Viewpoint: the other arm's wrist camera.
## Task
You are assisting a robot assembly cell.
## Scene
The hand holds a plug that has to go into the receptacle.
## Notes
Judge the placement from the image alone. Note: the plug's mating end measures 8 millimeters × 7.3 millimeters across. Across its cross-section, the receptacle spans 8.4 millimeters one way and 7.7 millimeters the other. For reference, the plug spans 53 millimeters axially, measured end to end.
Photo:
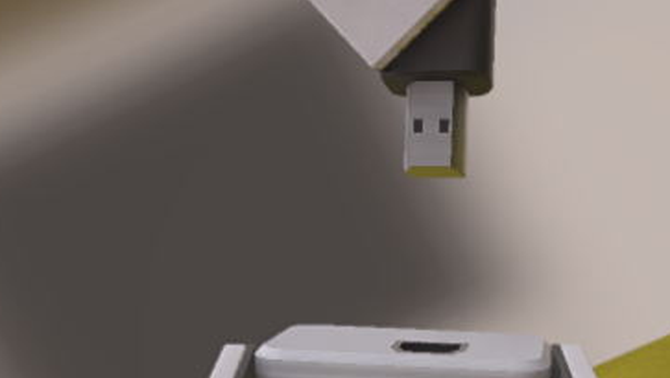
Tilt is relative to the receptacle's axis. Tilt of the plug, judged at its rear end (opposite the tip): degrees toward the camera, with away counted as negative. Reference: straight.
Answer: -13°

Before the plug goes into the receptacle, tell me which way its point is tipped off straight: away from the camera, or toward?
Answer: Toward

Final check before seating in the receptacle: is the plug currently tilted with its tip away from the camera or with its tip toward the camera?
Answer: It is tilted with its tip 13° toward the camera.
